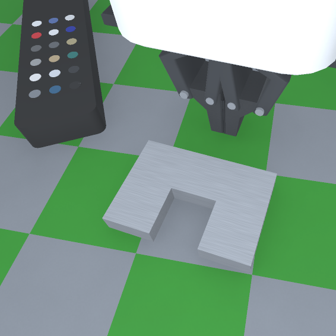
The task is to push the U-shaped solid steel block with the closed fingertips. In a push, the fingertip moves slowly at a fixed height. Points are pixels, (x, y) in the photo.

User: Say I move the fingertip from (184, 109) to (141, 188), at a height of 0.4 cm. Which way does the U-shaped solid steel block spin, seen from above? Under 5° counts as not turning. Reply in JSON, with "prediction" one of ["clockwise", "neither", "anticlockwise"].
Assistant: {"prediction": "anticlockwise"}
